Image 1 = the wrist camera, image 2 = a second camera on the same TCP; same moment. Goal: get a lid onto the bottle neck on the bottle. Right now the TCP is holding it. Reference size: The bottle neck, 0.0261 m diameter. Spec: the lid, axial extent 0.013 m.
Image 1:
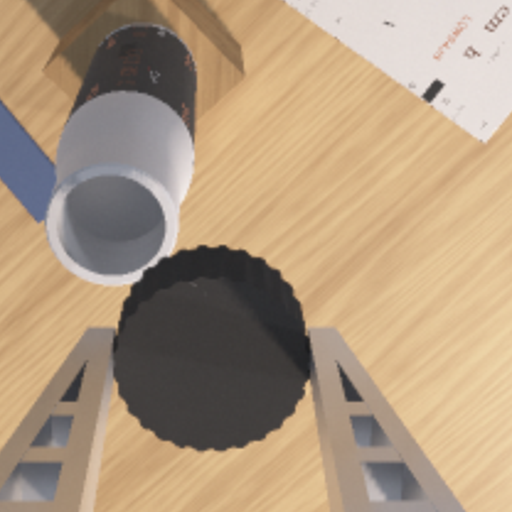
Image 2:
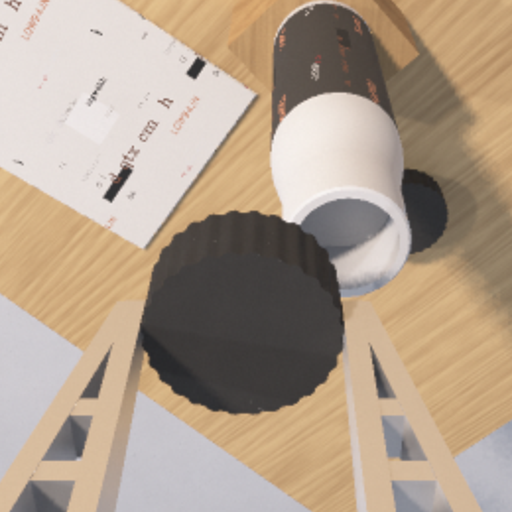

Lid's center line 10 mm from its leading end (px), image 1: (211, 358)
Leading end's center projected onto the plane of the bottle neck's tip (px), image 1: (210, 261)
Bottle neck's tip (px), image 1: (111, 226)
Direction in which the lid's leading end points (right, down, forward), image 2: [0.00, -0.56, 0.83]
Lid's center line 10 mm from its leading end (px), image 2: (243, 328)
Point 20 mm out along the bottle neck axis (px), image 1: (102, 268)
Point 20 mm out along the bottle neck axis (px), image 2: (353, 301)
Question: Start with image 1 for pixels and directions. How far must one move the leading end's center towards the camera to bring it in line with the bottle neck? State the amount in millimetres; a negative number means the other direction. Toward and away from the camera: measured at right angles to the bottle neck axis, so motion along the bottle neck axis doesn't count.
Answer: 6
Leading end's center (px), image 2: (245, 293)
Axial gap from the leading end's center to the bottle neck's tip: 29 mm
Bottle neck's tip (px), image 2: (346, 245)
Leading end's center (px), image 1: (211, 329)
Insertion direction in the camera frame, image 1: [-0.01, -0.32, 0.95]
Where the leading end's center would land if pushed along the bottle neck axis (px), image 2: (250, 211)
